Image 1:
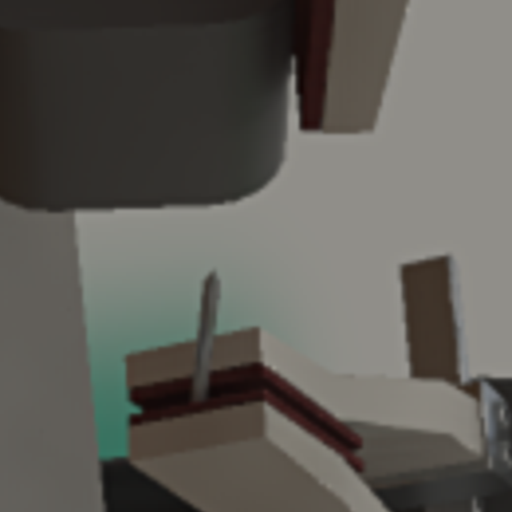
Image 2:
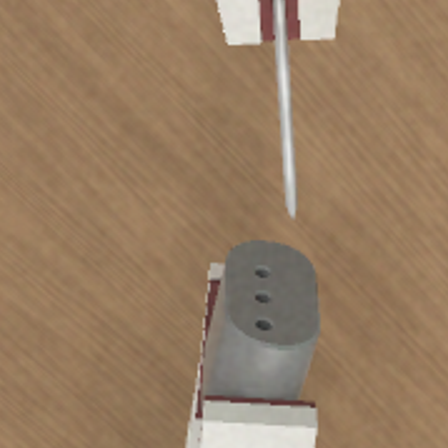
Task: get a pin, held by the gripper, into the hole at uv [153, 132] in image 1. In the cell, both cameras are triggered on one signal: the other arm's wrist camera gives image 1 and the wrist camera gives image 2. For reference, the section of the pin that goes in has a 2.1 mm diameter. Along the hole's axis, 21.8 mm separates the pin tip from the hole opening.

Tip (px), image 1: (213, 271)
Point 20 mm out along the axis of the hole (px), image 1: (156, 262)
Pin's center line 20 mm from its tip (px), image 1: (205, 338)
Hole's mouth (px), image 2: (263, 296)
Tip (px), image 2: (292, 218)
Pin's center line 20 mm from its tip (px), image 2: (285, 111)
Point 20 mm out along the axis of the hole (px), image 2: (288, 206)
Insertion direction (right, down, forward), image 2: [-0.23, 0.82, 0.53]
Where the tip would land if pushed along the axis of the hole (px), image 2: (264, 319)
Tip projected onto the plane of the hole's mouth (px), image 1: (216, 131)

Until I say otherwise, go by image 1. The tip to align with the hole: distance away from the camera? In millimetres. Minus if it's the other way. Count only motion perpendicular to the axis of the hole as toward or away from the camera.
0

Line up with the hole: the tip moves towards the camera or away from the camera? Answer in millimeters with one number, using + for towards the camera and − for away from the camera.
0

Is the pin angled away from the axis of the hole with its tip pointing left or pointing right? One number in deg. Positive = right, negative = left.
+2

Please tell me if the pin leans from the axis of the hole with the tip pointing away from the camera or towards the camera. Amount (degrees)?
16 degrees towards

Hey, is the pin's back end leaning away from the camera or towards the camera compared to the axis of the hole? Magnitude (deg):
16 degrees away

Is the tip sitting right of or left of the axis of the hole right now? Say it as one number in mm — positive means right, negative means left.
+6

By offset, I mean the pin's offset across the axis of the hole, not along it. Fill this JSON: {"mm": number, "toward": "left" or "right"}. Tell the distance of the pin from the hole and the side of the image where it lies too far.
{"mm": 6, "toward": "right"}

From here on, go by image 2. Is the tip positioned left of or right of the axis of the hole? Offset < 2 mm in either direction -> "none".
none

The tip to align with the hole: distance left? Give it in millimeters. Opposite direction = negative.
+1
